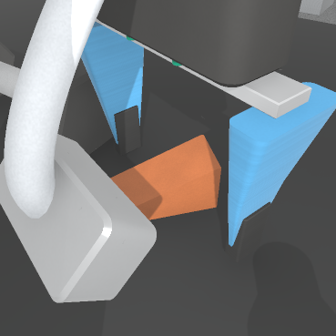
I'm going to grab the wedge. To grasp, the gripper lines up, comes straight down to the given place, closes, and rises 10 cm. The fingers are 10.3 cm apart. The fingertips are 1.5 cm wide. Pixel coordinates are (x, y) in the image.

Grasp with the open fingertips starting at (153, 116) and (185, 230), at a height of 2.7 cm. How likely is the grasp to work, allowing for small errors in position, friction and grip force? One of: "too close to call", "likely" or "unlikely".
too close to call
